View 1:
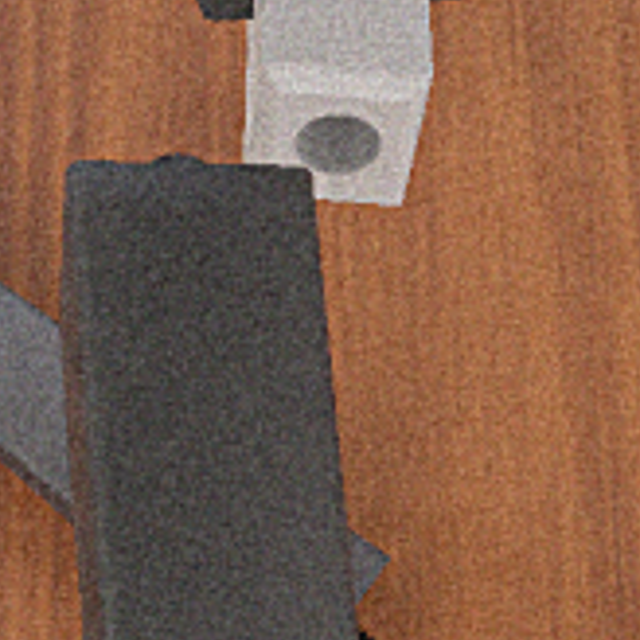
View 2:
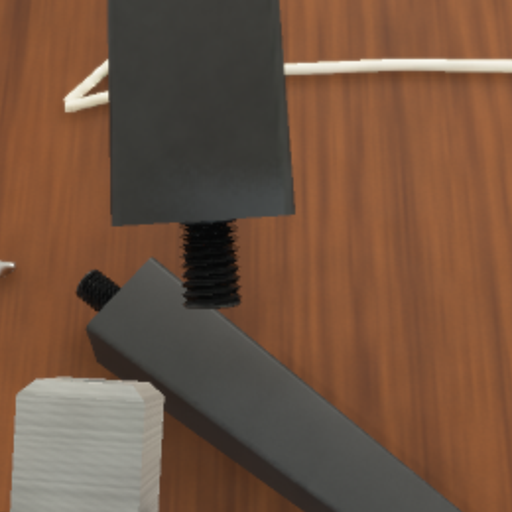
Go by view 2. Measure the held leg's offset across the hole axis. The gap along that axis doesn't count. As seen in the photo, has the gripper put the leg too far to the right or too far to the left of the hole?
It has put it too far to the right.
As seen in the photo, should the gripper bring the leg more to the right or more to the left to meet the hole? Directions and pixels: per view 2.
It should bring it more to the left.
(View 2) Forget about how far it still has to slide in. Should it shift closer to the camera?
No
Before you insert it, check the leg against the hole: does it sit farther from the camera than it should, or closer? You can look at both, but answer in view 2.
Closer
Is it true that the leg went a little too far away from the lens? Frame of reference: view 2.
No
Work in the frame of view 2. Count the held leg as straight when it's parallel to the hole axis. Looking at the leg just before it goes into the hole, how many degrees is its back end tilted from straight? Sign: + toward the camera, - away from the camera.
+10°
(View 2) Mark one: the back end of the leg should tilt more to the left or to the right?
right
